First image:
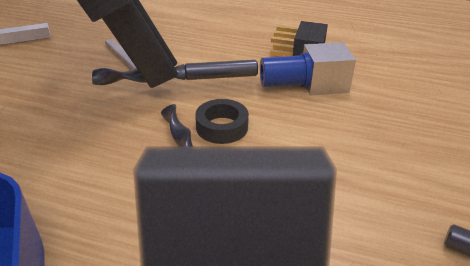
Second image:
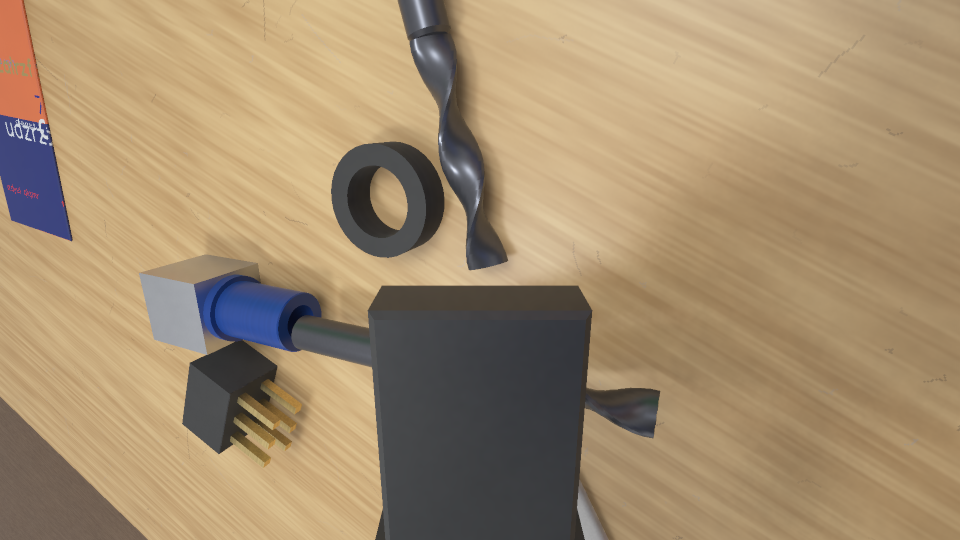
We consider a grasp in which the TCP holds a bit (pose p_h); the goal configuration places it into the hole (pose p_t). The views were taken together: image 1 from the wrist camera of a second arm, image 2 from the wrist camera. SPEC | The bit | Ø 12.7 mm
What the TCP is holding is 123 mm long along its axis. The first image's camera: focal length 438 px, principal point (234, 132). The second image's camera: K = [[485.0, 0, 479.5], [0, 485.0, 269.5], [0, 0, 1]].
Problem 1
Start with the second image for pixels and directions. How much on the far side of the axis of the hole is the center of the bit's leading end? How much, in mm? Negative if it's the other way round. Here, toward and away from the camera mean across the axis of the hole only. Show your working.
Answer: The second image: leading end at (302, 331), hole at (301, 322)
The first image: leading end at (257, 67), hole at (262, 72)
Let g be the gap along the axis, d the offset away from the second image's camera, and s the offset downward in the second image
s ≈ 3.2 mm
In the second image it looks 1.3 mm out along the axis: 0.74 g + 0.67 d - 0.01 s = 1.3
In the first image it looks 3.6 mm out along the axis: 0.98 g + 0.16 d + 0.08 s = 3.6
Solving: g = 3.8 mm, d = -2.2 mm
Answer: -2.2
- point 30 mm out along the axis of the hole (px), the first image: (223, 74)
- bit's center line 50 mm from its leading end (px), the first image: (192, 71)
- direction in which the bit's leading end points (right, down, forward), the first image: [0.99, -0.07, 0.11]
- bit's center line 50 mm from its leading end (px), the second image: (419, 359)
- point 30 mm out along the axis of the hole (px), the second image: (366, 337)
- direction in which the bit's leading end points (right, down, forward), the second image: [-0.91, -0.13, 0.40]
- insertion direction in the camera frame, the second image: [-0.91, -0.13, 0.40]
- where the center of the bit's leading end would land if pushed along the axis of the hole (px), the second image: (294, 329)
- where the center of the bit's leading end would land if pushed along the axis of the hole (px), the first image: (261, 67)
